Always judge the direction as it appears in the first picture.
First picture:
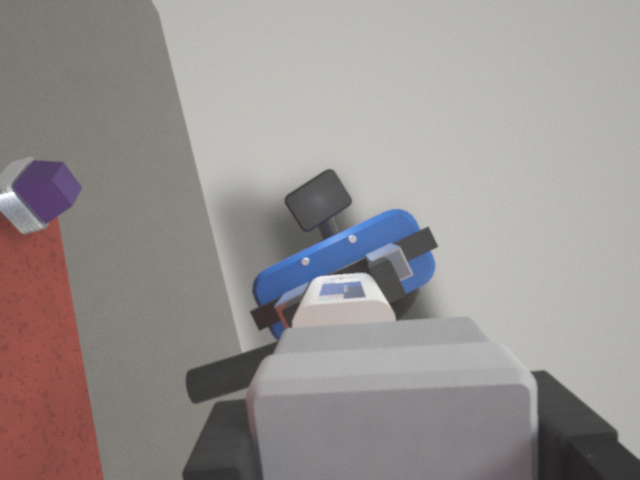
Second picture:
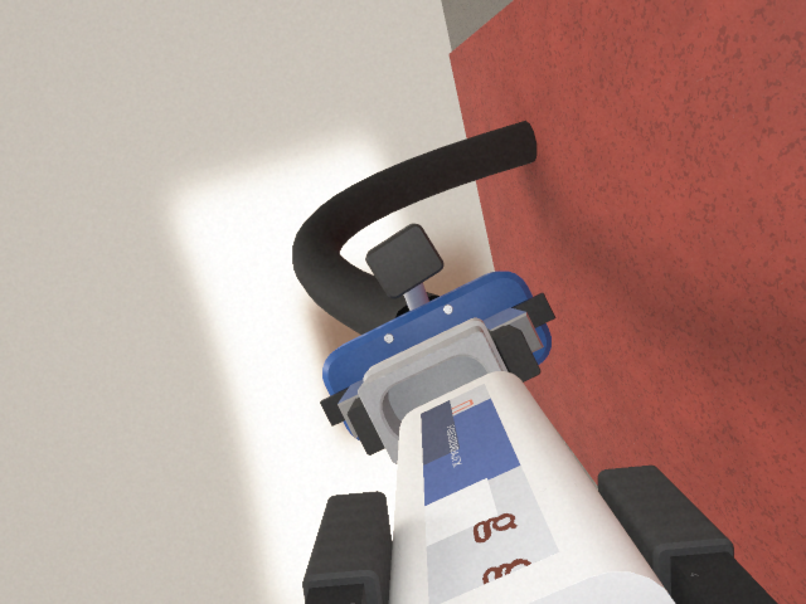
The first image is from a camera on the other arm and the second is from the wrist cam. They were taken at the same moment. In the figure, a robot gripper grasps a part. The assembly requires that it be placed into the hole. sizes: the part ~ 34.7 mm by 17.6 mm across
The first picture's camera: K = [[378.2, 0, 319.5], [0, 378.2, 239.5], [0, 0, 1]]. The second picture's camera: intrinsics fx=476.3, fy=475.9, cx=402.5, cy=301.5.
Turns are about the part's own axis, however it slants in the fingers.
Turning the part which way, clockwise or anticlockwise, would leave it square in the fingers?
anticlockwise
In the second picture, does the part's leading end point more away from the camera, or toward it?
away
